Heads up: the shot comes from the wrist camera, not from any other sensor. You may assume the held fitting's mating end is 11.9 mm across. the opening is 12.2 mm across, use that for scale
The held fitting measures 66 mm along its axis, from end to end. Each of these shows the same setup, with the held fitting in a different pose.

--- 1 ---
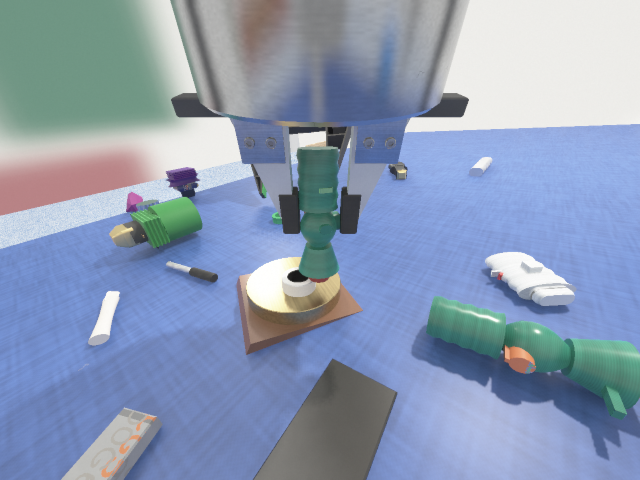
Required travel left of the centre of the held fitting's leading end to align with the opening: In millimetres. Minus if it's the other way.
11.3
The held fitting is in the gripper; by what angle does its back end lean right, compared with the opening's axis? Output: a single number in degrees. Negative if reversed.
0
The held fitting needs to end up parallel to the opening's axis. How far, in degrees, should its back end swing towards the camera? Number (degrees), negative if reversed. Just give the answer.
0
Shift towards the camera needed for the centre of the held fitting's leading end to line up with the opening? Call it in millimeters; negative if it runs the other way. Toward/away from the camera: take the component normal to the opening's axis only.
-3.6
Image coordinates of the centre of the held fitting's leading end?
(318, 276)
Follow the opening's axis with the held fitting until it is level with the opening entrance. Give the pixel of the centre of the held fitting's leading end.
(318, 278)

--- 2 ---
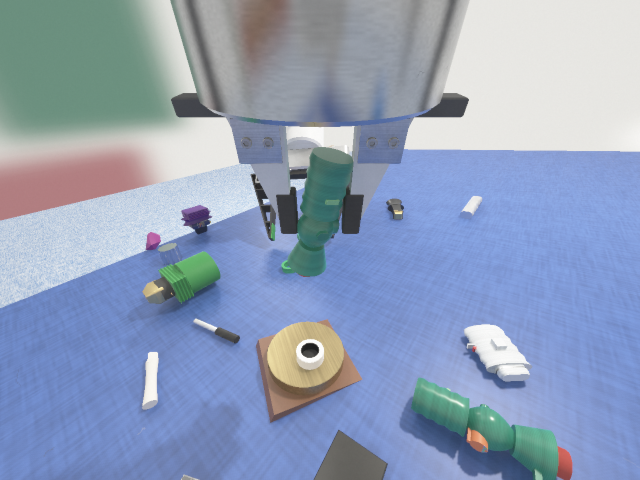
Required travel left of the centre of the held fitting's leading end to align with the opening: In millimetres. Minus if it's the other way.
-1.6
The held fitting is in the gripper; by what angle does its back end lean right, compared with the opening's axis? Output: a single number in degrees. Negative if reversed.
11
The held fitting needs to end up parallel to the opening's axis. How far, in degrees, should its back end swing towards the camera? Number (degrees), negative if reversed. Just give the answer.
-13
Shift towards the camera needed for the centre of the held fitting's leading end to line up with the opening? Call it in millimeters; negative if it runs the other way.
-1.1
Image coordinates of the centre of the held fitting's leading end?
(305, 269)
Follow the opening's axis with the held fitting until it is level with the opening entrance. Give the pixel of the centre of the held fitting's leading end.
(307, 351)

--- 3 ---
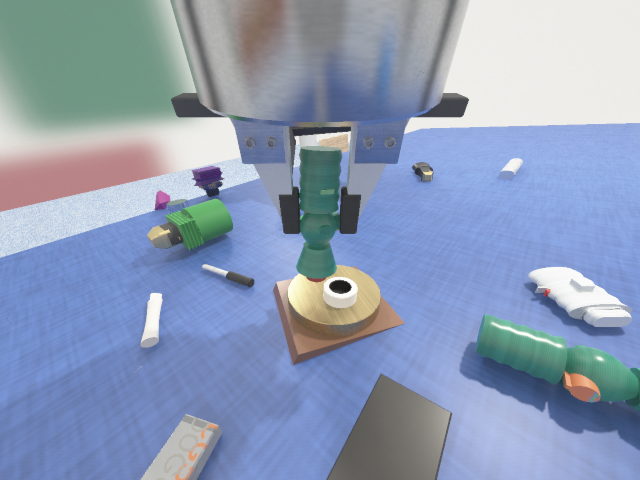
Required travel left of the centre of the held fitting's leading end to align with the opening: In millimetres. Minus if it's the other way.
-13.5
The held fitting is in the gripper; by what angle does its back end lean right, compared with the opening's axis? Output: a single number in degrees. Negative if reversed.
2
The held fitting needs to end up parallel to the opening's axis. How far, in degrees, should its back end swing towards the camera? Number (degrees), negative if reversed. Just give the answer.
0
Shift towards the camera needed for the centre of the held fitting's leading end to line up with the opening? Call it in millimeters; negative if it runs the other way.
-1.0
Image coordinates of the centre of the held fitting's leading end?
(316, 276)
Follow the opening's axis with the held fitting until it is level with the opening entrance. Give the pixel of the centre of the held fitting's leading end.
(316, 286)

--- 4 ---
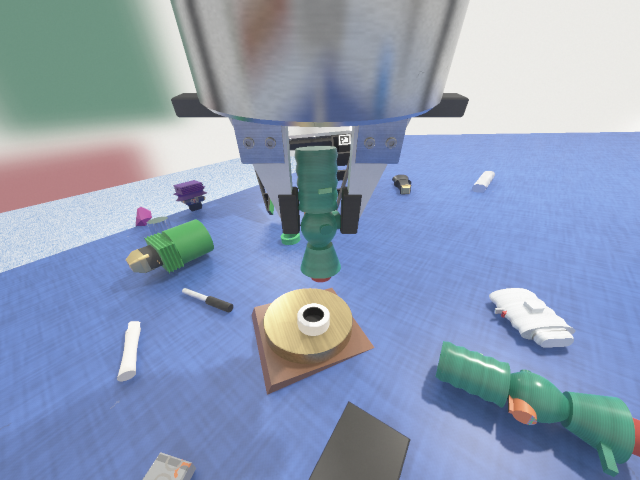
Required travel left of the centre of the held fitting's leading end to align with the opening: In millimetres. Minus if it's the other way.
4.5
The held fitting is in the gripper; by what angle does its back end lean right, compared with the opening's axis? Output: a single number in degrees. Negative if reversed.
-2
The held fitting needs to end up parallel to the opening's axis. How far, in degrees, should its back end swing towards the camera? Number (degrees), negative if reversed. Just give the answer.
0
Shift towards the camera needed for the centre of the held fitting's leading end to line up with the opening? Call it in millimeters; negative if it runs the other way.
1.1
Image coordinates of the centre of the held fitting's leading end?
(321, 276)
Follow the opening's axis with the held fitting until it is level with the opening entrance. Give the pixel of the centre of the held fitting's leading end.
(320, 312)

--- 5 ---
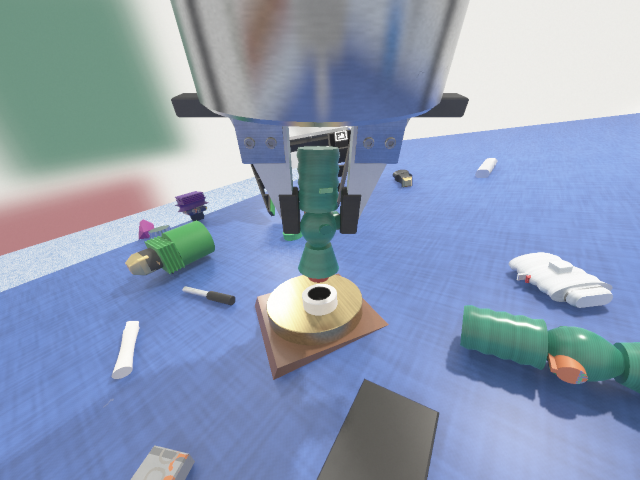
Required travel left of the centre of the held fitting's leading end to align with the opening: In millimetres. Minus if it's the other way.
0.5
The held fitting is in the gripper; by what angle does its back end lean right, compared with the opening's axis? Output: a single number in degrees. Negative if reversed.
4
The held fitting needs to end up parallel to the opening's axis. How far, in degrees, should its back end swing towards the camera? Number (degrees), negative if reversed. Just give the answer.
-3
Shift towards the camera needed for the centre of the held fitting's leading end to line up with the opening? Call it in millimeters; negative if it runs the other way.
3.0
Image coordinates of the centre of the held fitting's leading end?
(318, 276)
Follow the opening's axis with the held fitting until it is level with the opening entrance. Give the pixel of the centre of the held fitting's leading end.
(319, 289)

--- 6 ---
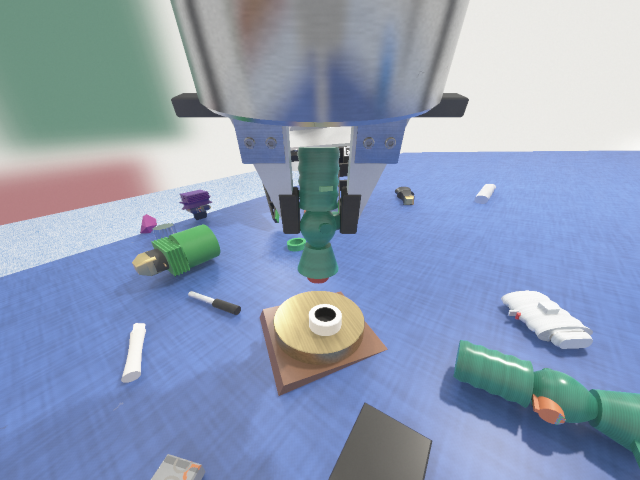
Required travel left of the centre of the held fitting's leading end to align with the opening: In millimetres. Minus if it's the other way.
-4.4
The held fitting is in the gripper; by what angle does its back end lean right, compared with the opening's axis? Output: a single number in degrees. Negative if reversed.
0
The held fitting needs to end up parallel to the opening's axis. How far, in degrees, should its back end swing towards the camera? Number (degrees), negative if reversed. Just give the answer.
0
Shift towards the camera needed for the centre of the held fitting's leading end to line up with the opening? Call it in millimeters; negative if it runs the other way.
-0.4
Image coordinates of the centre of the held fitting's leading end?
(317, 278)
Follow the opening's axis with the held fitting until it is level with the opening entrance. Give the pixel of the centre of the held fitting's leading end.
(317, 314)

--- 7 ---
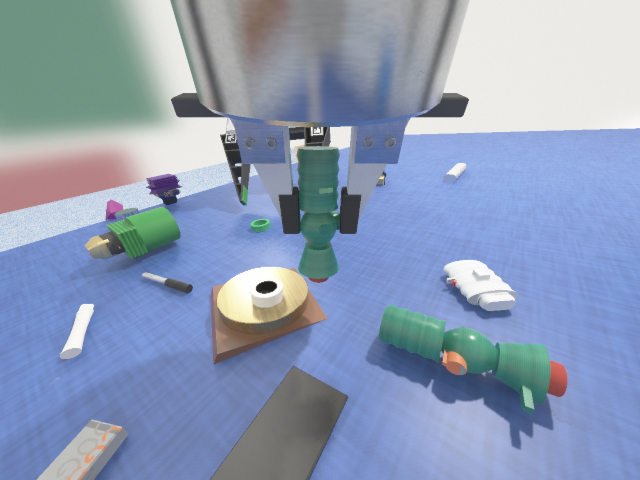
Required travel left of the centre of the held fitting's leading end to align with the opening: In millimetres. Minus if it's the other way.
29.7
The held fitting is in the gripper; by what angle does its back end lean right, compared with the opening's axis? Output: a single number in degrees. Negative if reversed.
0
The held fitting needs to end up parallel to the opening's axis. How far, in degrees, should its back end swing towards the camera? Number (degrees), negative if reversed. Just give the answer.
0
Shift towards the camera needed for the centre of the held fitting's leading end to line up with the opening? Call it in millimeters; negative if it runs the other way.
-10.7
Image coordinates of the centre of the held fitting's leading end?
(318, 276)
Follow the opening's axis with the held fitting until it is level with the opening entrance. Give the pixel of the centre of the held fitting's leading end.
(318, 293)

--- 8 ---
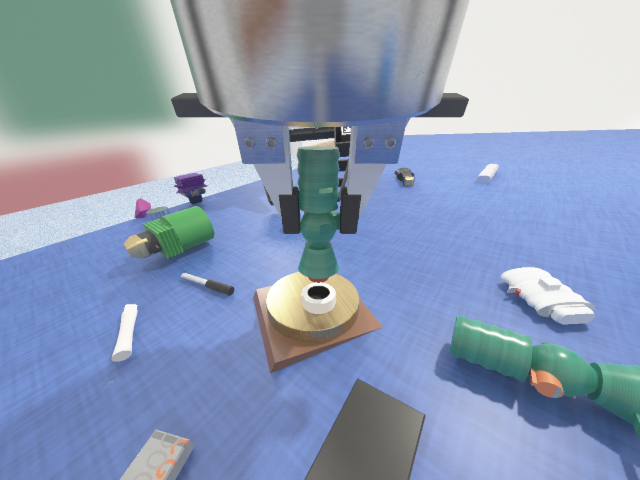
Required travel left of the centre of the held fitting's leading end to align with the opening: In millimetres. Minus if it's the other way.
0.0
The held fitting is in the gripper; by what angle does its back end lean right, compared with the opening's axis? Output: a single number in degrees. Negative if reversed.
0
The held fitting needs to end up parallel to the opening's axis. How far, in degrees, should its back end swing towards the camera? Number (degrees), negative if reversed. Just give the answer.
0
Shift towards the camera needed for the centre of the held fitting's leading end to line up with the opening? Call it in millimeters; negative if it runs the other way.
0.0
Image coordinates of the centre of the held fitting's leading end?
(318, 276)
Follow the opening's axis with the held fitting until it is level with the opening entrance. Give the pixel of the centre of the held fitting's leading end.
(318, 292)
